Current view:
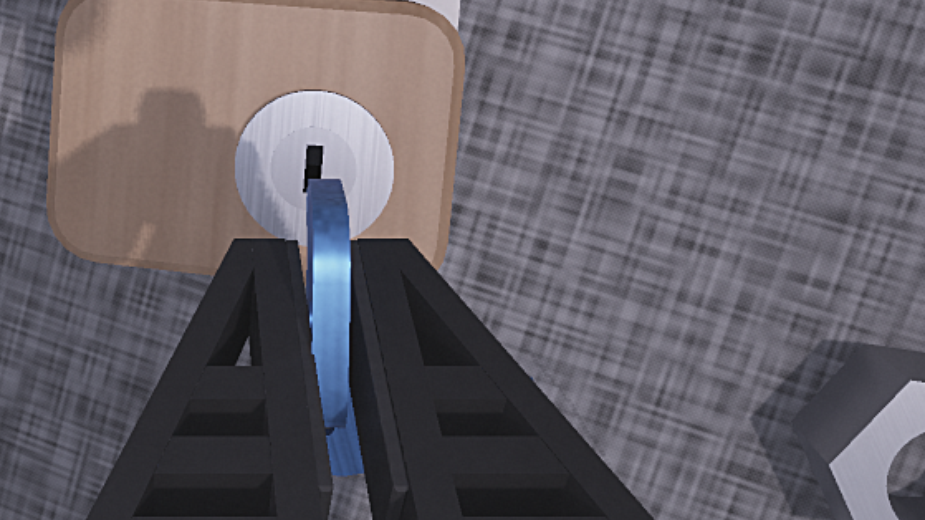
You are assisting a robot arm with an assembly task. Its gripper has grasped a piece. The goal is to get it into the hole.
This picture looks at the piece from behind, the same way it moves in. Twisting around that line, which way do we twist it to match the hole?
Clockwise.
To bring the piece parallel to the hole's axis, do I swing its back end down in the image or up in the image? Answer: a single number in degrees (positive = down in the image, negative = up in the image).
-1.1
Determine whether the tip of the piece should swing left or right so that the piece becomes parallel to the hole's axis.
Right
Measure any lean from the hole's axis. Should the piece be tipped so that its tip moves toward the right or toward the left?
Its tip should move toward the right.
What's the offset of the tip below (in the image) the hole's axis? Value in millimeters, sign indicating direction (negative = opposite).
0.4
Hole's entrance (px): (313, 169)
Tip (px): (314, 208)
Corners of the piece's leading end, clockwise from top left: (306, 200), (323, 201), (322, 217), (306, 216)
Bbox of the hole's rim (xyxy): [302, 144, 323, 194]
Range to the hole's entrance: 15.8 cm
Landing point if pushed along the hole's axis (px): (316, 171)
